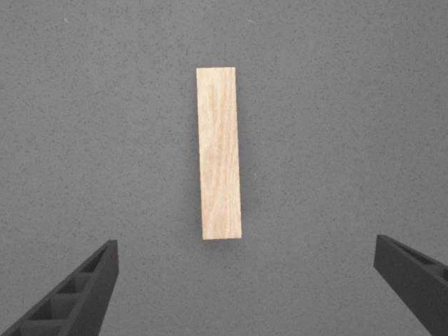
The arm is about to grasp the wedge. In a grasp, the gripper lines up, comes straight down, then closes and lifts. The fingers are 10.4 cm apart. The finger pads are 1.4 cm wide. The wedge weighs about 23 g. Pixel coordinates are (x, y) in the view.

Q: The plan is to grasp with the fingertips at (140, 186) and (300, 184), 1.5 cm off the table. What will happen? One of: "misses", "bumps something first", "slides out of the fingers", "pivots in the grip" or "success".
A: success
